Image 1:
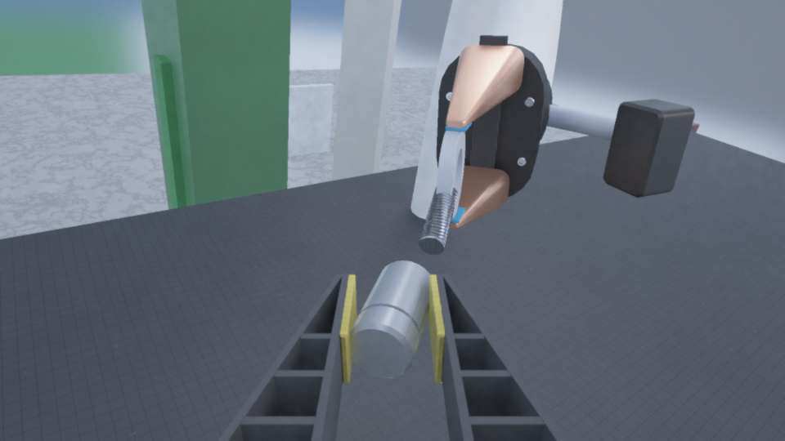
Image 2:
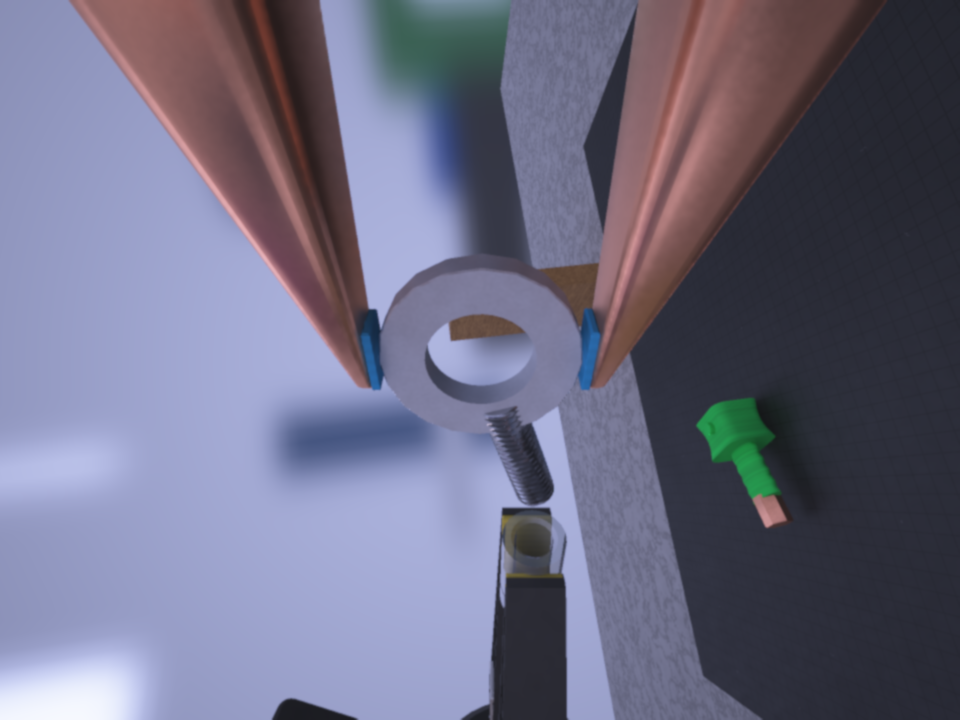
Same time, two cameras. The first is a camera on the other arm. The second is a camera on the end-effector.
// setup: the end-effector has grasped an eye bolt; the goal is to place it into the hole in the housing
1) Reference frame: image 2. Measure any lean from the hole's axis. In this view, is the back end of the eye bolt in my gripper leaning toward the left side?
Yes
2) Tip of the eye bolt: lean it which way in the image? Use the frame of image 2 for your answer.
Left
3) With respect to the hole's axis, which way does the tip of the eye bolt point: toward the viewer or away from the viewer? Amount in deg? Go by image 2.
Away, 4 degrees
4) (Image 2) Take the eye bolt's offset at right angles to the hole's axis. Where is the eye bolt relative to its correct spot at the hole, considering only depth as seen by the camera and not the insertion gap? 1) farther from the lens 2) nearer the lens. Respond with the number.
2
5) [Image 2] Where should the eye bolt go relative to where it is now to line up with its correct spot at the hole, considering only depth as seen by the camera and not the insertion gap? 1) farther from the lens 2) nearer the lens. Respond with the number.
1
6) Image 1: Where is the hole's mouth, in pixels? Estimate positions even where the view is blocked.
(406, 285)
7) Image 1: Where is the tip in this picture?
(431, 246)
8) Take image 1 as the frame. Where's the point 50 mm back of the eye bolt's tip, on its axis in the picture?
(453, 165)
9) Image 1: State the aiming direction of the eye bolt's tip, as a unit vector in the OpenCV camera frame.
[-0.26, 0.68, -0.69]
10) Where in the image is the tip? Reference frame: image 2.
(535, 490)
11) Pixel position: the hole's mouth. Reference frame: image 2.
(534, 537)
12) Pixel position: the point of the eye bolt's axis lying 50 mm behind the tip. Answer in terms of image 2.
(472, 331)
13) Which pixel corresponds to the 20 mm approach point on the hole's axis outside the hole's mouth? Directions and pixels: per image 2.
(538, 491)
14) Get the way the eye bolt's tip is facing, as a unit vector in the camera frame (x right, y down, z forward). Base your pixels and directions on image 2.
[0.31, 0.76, 0.57]
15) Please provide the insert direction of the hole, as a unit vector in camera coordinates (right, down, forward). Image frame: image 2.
[0.01, 0.81, 0.59]
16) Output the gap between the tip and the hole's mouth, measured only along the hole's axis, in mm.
25 mm
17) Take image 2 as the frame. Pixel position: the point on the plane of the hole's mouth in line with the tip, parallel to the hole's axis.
(530, 547)
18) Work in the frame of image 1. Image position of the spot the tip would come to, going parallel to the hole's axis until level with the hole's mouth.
(417, 283)
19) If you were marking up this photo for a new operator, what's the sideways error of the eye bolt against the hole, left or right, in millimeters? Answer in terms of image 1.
Right, 3 mm
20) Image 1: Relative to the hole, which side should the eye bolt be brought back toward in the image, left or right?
Left
